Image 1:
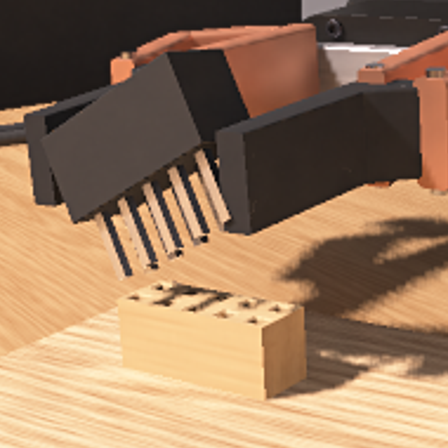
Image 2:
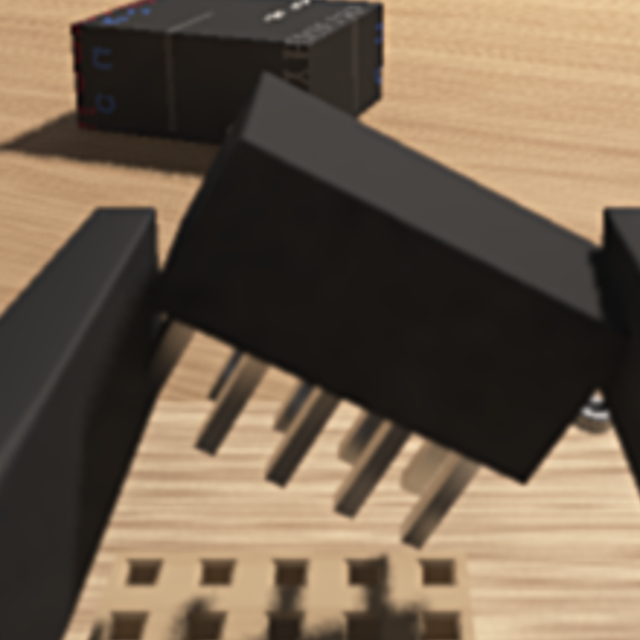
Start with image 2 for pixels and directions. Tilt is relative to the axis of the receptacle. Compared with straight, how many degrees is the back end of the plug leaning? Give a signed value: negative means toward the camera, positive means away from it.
-9°
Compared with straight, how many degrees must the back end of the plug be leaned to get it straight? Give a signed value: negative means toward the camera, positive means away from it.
+9°
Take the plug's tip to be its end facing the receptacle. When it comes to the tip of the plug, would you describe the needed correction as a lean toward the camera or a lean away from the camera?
Toward
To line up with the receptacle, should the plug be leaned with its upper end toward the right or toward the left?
Its upper end should be leaned toward the left.
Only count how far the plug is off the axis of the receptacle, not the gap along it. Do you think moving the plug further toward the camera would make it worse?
No
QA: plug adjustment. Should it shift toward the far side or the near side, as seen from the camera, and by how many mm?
Near side, 6.0 mm
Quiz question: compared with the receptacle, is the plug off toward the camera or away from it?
Away from it
